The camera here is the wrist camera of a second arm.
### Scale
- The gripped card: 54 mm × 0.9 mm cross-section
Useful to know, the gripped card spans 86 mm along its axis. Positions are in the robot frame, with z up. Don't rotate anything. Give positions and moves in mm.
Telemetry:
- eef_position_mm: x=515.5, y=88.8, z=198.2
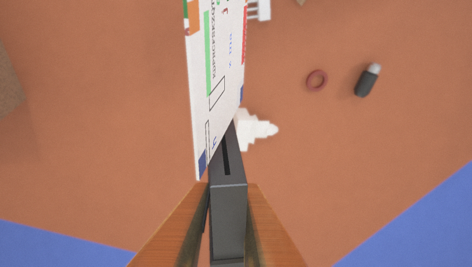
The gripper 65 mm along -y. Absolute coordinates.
x=515.5, y=23.8, z=198.2
